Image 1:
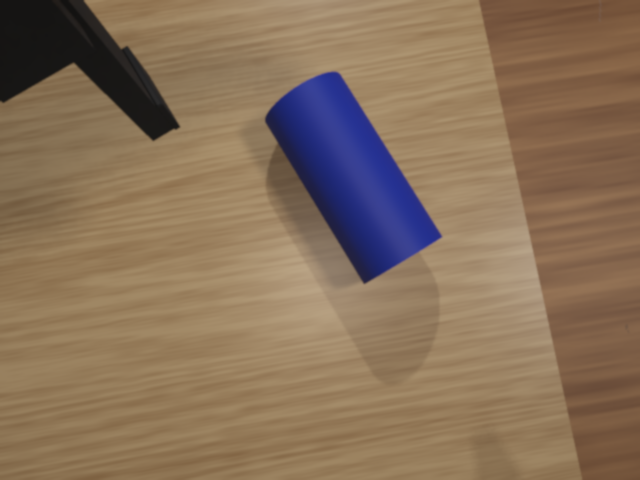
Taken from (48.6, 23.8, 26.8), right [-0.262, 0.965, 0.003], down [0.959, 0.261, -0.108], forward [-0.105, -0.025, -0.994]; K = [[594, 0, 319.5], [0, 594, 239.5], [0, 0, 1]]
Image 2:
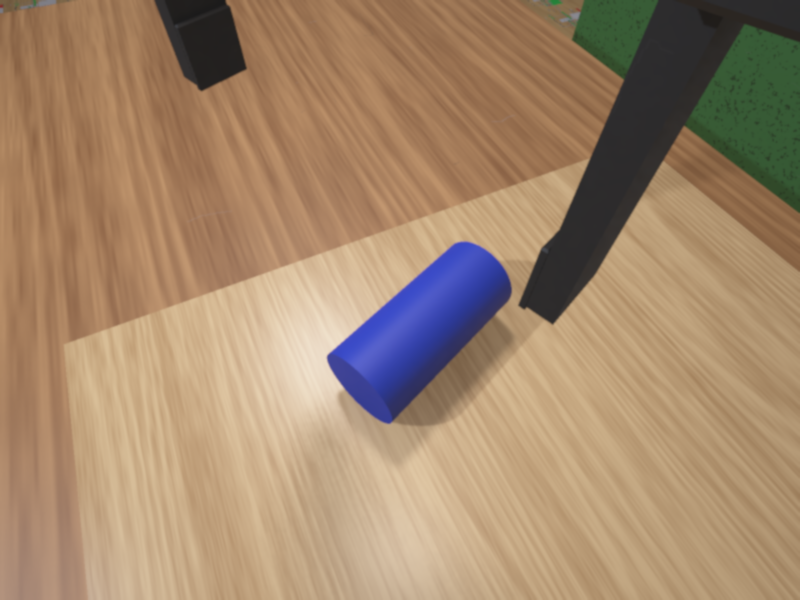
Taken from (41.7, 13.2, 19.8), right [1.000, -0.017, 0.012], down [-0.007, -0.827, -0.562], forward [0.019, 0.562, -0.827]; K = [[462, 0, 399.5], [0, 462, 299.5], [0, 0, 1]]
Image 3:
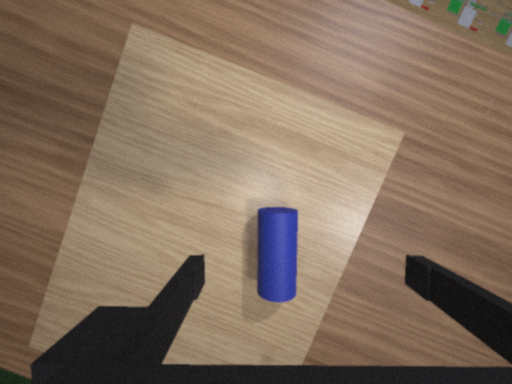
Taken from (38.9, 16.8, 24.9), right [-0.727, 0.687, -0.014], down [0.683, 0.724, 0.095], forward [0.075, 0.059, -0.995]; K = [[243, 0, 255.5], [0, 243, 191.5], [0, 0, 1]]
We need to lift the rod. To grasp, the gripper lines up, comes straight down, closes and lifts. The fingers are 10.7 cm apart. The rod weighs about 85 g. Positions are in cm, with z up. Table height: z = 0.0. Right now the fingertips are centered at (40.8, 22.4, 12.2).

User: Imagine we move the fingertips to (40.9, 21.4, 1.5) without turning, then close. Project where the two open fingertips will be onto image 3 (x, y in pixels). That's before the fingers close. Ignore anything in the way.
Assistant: (221, 217) and (331, 217)

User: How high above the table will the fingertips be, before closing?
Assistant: 1.5 cm

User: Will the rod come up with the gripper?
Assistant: Yes

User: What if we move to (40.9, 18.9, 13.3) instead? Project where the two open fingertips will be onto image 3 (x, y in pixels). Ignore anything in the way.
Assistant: (148, 229) and (368, 229)

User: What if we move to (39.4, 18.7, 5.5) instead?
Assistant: (204, 189) and (338, 189)
